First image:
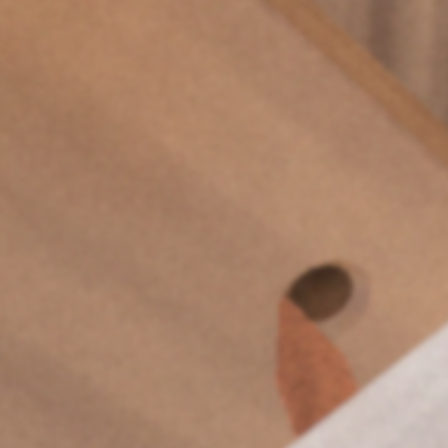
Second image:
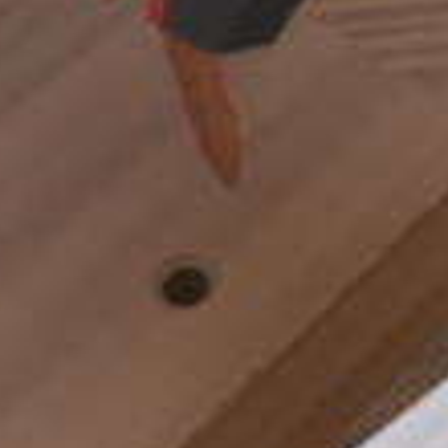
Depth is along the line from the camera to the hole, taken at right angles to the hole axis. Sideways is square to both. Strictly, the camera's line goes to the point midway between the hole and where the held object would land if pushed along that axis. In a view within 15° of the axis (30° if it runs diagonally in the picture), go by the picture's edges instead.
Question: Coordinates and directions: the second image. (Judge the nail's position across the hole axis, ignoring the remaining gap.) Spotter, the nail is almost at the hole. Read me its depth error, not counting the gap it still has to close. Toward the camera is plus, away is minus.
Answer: -4.8 mm

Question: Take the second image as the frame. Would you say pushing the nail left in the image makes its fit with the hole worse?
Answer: No

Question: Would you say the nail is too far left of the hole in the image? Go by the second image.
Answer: No

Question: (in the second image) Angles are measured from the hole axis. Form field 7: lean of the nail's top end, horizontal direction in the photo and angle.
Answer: Left, 3.9°

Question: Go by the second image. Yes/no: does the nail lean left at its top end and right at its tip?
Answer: yes

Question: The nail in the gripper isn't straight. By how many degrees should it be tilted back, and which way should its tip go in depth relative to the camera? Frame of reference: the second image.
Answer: 5.7°, tip away from the camera

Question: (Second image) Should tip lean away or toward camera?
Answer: away
